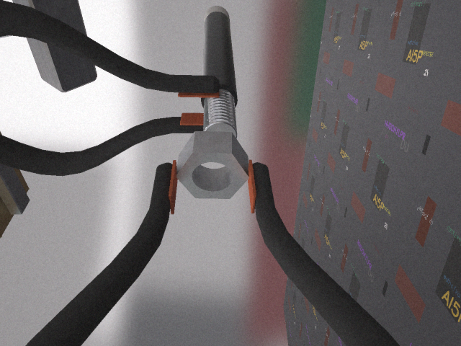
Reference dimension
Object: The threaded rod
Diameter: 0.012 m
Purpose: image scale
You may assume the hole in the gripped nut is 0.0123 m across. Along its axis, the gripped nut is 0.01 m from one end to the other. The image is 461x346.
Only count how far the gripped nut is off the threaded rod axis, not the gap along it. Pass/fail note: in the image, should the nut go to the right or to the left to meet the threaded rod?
To the right
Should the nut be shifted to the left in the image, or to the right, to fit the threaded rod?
It should be shifted to the right.
